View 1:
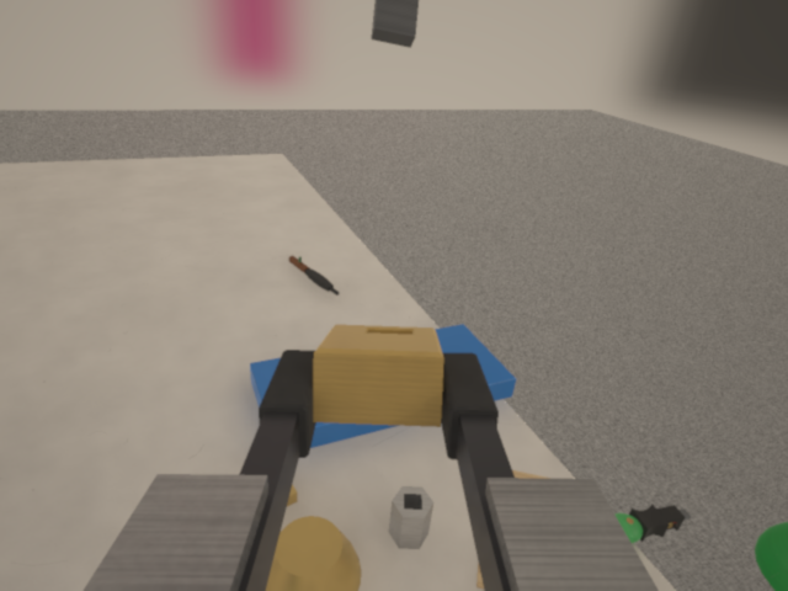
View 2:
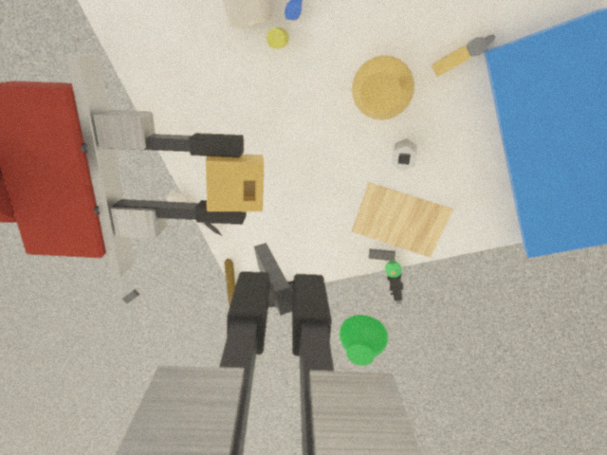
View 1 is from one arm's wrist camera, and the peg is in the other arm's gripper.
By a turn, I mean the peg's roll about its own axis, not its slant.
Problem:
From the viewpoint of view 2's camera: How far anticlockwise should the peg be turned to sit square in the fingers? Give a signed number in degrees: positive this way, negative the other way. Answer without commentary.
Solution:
-11

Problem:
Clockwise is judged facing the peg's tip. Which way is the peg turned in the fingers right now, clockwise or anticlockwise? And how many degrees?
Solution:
11 degrees clockwise

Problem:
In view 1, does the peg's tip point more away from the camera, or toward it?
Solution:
toward

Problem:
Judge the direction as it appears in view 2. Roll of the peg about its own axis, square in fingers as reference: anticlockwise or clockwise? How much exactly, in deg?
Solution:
11 degrees anticlockwise
